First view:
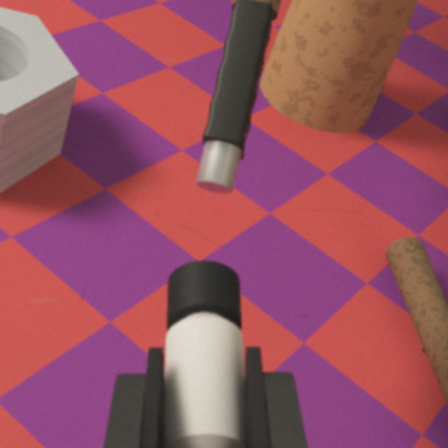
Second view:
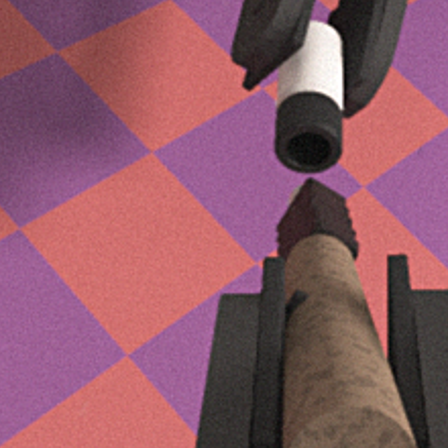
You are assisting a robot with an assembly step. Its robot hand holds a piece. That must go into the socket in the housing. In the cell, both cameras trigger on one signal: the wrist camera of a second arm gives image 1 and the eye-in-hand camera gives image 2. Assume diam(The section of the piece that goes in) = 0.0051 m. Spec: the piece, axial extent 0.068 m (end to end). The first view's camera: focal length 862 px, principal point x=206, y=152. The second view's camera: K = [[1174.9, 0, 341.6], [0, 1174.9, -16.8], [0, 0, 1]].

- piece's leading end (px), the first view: x=214, y=187
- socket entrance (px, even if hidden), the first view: x=203, y=280
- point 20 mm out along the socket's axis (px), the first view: x=202, y=163
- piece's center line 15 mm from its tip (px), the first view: x=238, y=83
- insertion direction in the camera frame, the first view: [0.01, 0.71, -0.70]
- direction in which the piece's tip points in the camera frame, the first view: [-0.22, 0.93, -0.29]
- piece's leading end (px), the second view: x=309, y=203
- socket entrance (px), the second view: x=308, y=150
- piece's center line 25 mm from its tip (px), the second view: x=319, y=265
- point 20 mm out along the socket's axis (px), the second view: x=306, y=268
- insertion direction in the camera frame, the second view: [-0.01, -0.55, 0.84]
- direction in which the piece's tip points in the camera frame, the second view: [-0.07, -0.05, 1.00]
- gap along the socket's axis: 12.9 mm
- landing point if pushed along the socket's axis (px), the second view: x=310, y=131
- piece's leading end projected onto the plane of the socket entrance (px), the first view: x=215, y=266
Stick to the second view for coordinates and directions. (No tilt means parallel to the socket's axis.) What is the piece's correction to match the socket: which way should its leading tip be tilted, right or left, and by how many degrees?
Right, 2 degrees
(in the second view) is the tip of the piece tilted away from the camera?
yes
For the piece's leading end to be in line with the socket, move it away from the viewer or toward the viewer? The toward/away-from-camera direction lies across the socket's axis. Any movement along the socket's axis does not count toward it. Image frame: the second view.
away
